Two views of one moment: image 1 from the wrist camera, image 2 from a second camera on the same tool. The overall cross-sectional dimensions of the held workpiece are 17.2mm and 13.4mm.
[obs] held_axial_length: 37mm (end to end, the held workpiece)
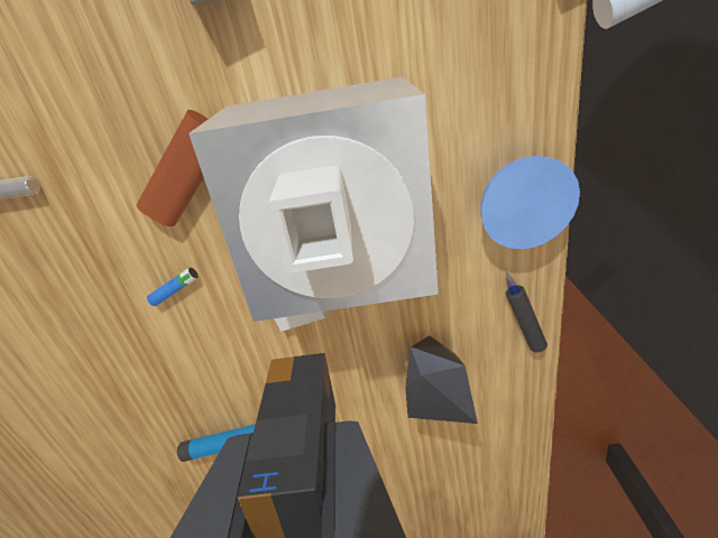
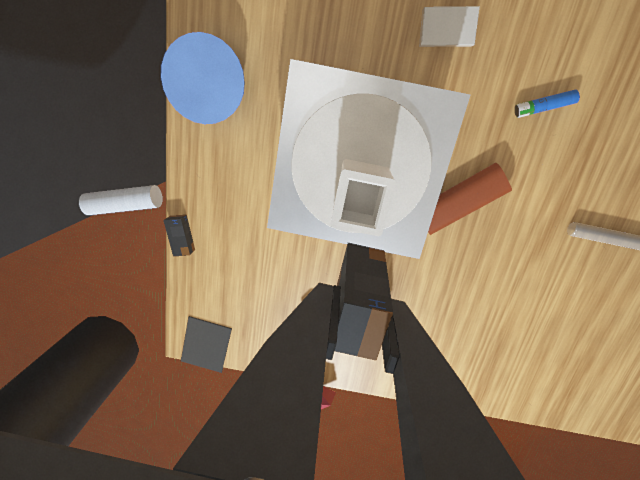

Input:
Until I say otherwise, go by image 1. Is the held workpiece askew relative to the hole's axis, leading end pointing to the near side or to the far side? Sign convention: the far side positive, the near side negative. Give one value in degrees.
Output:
3.7
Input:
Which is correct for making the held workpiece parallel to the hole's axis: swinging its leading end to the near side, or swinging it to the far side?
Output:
near side
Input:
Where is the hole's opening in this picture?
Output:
(312, 233)
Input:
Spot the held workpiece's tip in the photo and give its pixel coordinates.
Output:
(304, 382)
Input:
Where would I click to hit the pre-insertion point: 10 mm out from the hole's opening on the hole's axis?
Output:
(310, 244)
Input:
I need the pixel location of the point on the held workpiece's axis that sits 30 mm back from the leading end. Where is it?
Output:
(291, 488)
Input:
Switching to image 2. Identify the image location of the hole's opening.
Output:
(362, 203)
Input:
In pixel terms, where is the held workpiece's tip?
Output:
(360, 266)
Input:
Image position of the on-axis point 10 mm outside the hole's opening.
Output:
(362, 208)
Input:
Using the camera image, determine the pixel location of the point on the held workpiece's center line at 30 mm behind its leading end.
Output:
(360, 316)
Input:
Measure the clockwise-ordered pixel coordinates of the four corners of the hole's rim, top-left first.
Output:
(349, 180), (384, 187), (374, 226), (340, 219)
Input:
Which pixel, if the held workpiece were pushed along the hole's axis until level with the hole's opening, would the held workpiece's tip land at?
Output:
(358, 201)
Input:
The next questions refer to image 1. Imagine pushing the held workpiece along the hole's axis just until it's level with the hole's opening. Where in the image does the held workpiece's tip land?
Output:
(318, 234)
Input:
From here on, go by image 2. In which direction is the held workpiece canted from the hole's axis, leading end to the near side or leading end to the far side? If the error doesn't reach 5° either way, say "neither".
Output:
neither
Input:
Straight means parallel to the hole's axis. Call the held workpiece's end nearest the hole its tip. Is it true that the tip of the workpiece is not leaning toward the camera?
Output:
No
